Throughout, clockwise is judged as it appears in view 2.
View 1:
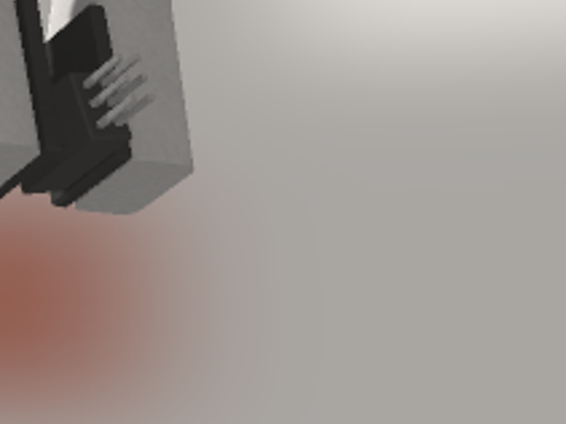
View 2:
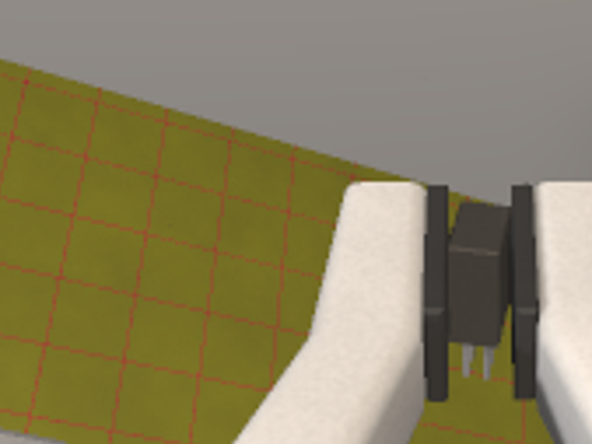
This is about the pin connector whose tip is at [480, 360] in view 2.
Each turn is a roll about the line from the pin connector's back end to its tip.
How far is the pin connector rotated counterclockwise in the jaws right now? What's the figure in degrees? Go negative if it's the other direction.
-10
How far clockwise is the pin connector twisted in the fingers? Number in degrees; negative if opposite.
+10
